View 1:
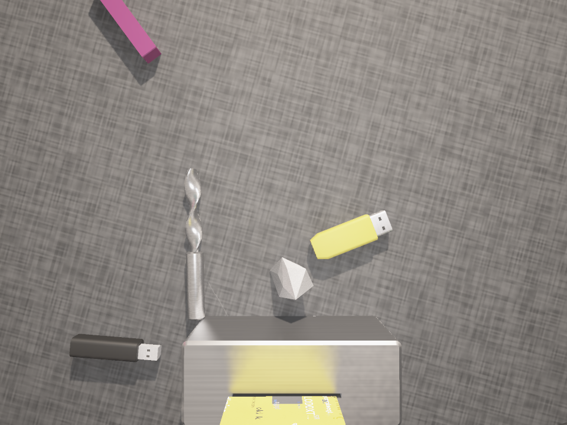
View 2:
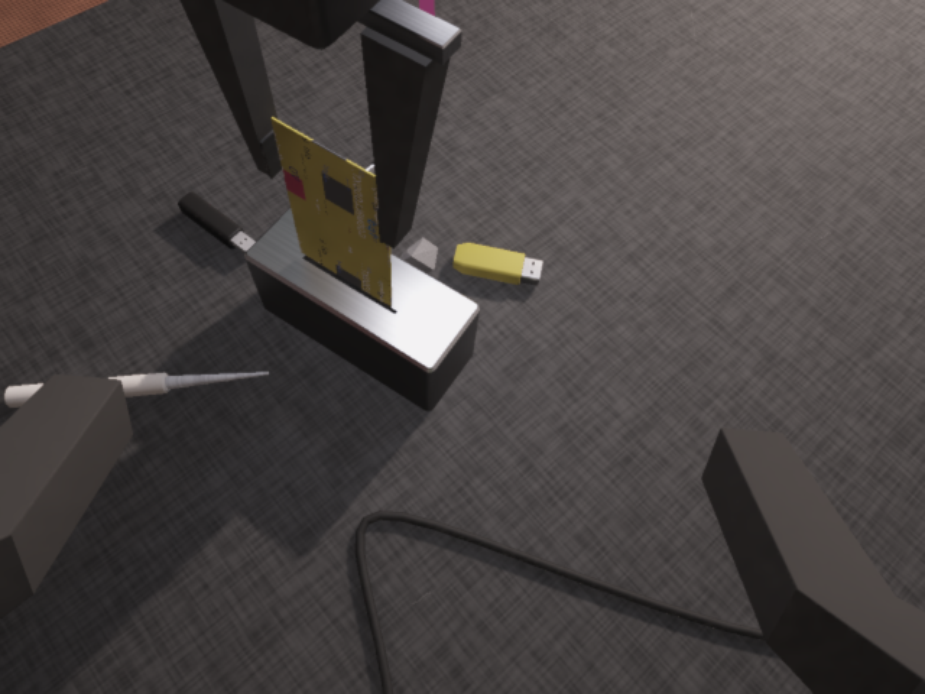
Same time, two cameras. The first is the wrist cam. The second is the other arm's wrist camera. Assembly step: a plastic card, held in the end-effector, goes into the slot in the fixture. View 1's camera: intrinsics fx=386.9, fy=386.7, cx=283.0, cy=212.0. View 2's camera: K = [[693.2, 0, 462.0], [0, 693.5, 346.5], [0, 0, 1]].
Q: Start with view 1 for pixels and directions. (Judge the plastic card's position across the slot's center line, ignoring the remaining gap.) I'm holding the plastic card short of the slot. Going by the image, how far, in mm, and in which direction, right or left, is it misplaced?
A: 2.2 mm, left
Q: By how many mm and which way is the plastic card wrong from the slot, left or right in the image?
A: 2.2 mm left
